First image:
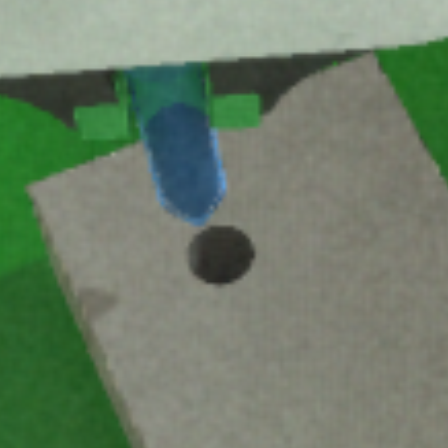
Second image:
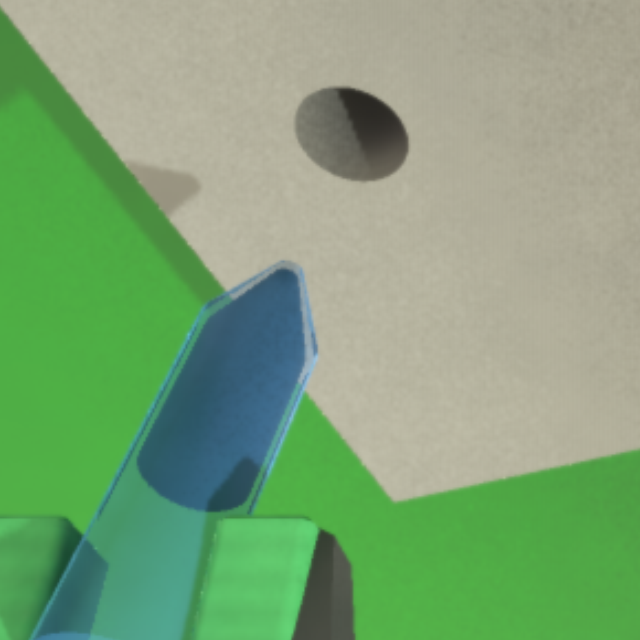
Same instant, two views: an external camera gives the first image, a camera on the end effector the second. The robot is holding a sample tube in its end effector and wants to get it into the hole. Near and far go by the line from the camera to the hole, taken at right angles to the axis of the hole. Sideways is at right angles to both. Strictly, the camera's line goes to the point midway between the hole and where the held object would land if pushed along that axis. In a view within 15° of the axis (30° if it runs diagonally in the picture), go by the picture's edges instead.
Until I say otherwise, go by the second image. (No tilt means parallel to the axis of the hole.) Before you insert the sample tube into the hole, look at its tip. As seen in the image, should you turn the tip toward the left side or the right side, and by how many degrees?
The left side, 2 degrees

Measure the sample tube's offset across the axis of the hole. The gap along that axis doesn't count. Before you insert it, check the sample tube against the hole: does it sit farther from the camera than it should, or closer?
Farther

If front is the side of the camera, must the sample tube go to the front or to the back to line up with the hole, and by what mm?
To the front, 3 mm.
